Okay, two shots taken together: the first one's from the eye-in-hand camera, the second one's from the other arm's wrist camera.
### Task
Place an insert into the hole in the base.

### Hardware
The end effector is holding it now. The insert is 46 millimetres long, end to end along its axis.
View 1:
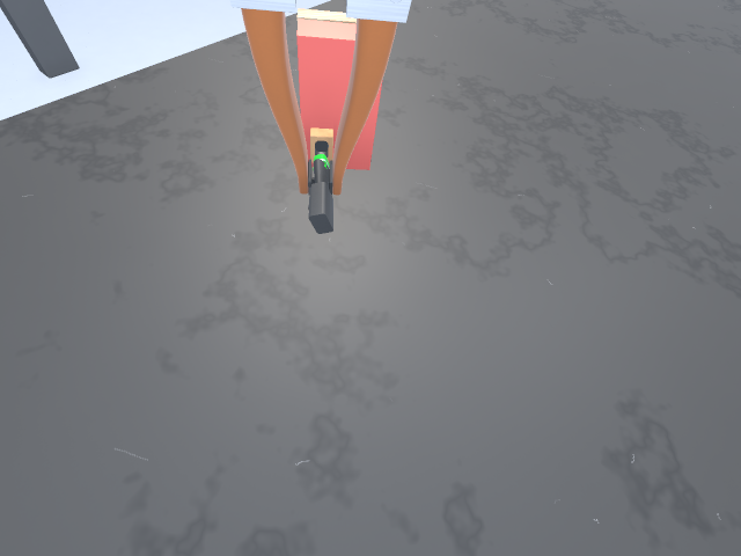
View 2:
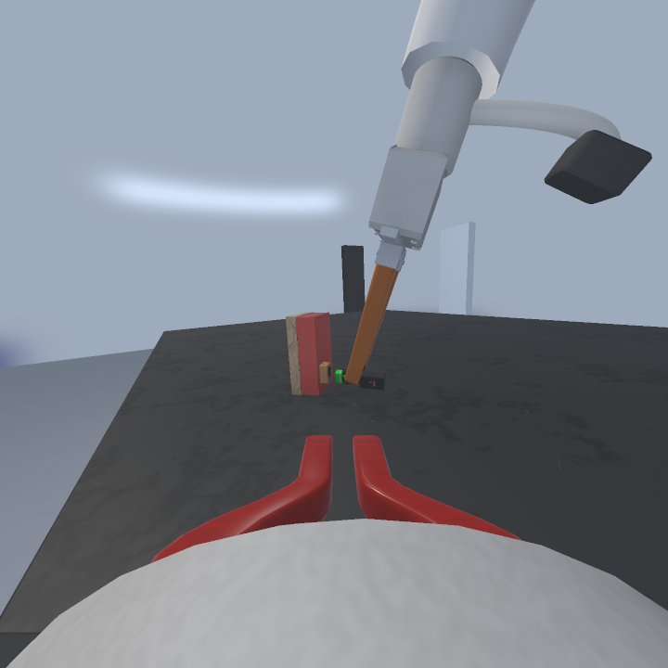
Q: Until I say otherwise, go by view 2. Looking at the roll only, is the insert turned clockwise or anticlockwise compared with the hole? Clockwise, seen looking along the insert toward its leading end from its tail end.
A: Anticlockwise

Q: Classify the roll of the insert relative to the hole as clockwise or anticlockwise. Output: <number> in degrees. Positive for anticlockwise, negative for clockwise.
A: 19

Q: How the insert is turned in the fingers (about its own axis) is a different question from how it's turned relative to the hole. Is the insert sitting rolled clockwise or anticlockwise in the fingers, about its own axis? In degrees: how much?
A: Anticlockwise, 19°

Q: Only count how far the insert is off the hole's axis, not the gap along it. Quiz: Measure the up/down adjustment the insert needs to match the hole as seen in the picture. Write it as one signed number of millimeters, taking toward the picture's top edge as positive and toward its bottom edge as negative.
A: +3 mm

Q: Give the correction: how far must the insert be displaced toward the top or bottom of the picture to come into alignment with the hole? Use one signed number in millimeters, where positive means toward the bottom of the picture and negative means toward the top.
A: -3 mm

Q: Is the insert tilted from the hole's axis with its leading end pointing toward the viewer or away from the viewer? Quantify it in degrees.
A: Toward, 1°

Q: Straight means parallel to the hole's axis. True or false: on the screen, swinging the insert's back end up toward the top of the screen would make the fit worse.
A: False

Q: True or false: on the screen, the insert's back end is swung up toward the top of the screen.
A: False

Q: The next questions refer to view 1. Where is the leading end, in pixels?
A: [322, 162]

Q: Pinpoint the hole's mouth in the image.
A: [321, 150]

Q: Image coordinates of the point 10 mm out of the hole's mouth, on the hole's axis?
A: [321, 161]

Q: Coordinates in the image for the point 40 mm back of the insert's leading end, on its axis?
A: [321, 214]

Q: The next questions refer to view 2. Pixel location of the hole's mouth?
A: [329, 372]

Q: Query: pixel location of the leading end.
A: [336, 375]

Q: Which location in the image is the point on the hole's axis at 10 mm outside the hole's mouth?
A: [339, 373]

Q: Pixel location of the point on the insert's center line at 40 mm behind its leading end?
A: [377, 380]

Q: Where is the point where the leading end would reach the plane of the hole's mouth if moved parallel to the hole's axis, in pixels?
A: [329, 375]

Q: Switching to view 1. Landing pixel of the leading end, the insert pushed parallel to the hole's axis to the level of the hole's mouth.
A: [322, 154]
